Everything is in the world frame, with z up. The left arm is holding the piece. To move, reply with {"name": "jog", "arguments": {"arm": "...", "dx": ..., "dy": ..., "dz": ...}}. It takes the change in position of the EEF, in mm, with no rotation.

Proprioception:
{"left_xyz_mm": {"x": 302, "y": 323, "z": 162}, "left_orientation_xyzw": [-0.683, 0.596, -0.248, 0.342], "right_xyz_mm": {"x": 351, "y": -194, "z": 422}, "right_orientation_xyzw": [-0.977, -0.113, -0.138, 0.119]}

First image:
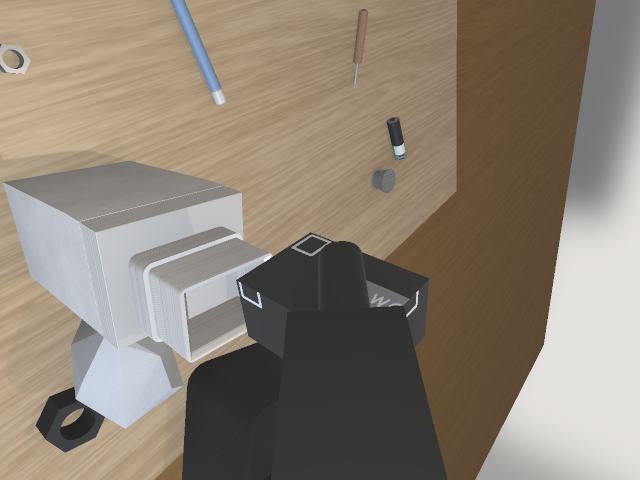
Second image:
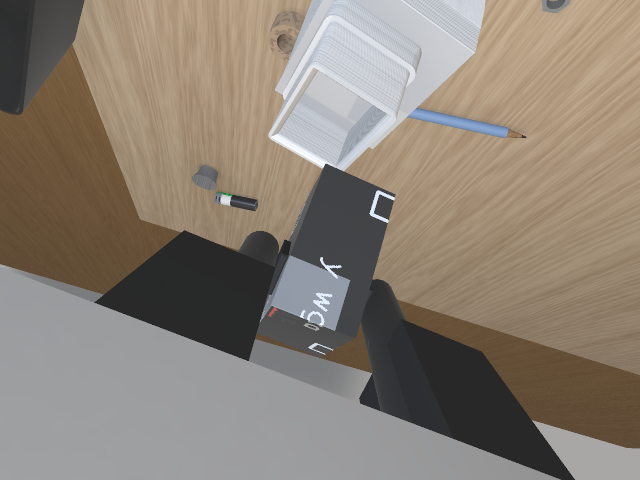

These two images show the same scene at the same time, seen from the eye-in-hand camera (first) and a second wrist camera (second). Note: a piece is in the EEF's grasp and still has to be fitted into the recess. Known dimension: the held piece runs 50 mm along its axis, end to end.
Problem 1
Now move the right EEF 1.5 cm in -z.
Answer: {"name": "jog", "arguments": {"arm": "right", "dx": 0, "dy": 0, "dz": -15}}
